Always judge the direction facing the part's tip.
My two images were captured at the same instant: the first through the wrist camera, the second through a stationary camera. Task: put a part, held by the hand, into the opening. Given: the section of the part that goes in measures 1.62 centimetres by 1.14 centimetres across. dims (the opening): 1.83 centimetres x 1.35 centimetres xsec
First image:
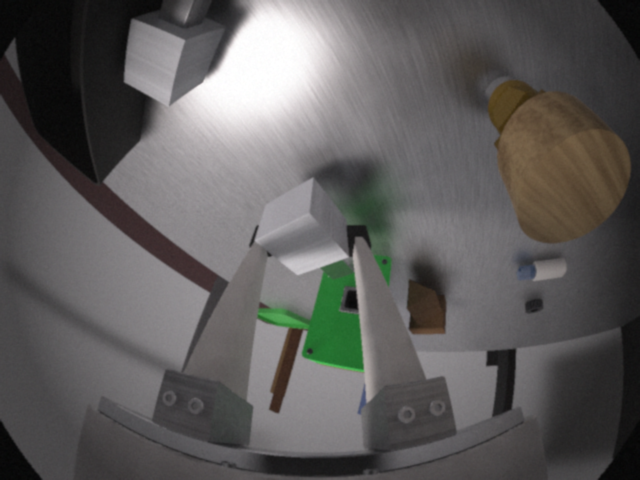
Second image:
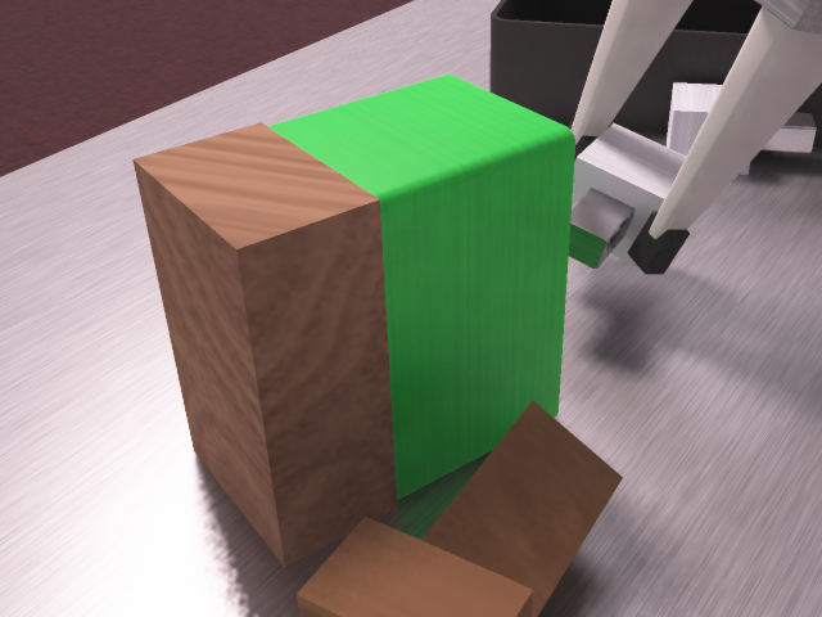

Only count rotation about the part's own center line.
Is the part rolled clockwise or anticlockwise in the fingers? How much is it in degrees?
3° anticlockwise
